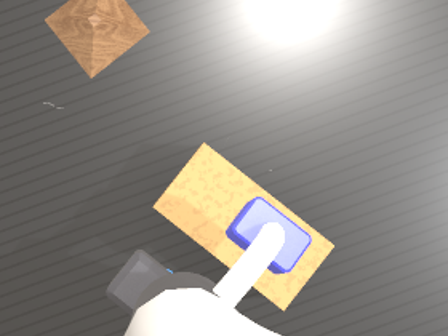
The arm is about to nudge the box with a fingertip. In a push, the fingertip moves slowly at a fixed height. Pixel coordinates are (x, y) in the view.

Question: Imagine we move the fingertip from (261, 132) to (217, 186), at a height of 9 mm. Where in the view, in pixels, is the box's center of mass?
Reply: (239, 223)

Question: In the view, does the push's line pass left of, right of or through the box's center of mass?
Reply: Left of it

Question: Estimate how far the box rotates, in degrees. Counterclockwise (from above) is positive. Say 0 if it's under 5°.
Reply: 19
